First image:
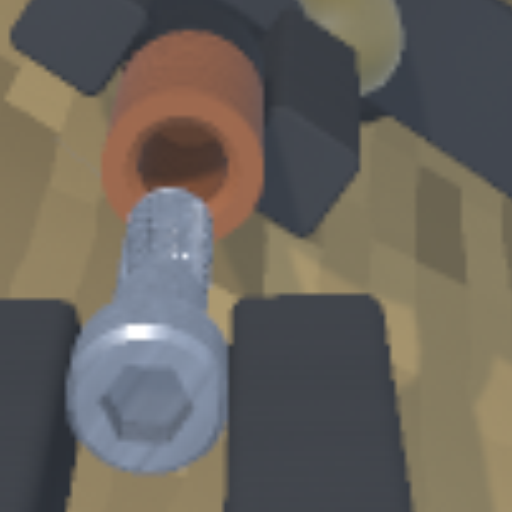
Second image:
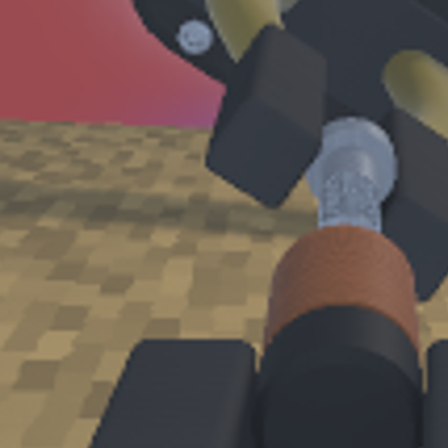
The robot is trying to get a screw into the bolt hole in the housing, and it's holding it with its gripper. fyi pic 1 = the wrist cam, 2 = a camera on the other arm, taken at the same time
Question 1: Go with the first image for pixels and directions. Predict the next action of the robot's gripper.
It's lined up and straight, so push it straight in.
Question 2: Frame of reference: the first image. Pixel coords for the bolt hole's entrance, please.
[182, 170]
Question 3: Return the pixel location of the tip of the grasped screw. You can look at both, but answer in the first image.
[171, 226]
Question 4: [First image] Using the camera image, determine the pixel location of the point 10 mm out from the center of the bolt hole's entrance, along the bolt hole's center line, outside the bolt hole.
[176, 223]
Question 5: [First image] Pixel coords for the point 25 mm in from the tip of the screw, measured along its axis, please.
[146, 404]
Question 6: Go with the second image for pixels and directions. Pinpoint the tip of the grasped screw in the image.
[348, 245]
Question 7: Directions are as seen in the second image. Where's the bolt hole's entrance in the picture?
[343, 292]
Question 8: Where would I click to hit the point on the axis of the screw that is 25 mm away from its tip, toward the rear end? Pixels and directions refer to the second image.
[351, 158]
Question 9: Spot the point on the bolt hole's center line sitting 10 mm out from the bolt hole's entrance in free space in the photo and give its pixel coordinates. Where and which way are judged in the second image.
[344, 248]
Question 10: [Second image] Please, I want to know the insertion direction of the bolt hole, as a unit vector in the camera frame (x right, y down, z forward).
[0.05, 0.23, -0.97]
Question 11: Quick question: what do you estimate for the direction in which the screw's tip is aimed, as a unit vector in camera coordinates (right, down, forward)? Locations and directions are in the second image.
[0.05, 0.23, -0.97]
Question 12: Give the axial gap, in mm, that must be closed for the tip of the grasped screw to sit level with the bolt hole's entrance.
10.8 mm
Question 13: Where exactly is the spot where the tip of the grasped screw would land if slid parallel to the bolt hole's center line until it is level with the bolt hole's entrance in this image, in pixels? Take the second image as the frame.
[347, 292]
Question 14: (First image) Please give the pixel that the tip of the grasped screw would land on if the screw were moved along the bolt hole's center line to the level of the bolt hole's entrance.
[178, 168]
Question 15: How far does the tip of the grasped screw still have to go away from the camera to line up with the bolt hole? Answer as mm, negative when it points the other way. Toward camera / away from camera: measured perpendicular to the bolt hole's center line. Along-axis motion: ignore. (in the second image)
0.0
